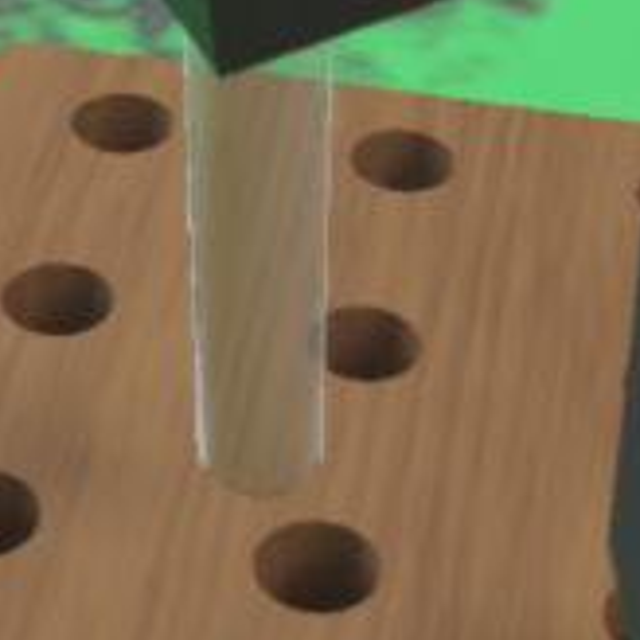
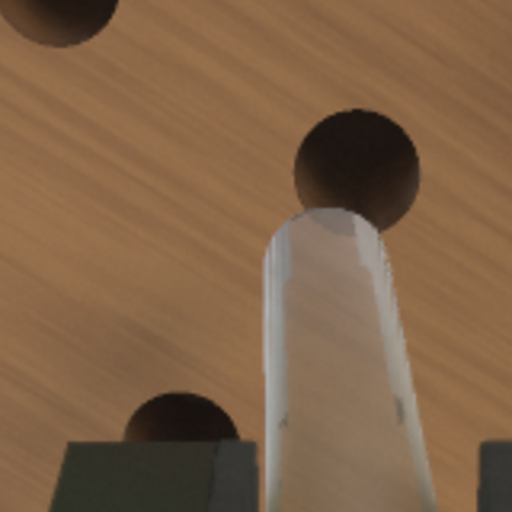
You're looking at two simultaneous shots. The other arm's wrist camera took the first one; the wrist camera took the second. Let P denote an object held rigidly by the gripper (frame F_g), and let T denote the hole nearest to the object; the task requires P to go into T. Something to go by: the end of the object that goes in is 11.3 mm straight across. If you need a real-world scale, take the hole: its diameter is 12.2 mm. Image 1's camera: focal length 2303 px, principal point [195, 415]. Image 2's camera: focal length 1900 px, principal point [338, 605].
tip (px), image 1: [260, 454]
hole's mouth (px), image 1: [317, 566]
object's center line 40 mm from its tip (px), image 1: [258, 115]
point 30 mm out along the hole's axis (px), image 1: [339, 326]
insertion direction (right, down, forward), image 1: [-0.03, 0.73, 0.68]
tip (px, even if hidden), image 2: [326, 265]
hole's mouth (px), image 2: [357, 174]
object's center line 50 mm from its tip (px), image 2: [350, 502]
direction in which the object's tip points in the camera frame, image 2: [-0.04, -0.48, 0.88]
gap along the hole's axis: 14.1 mm
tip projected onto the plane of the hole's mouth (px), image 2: [330, 230]
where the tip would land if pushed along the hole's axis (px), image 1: [253, 561]

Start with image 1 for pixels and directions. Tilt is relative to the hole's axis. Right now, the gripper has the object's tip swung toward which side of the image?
Right

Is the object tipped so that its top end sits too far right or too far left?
left

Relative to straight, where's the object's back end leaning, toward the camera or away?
It's leaning toward the camera.

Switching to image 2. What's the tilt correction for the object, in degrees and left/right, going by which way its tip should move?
3.3° right

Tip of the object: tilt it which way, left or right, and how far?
3.3° to the right
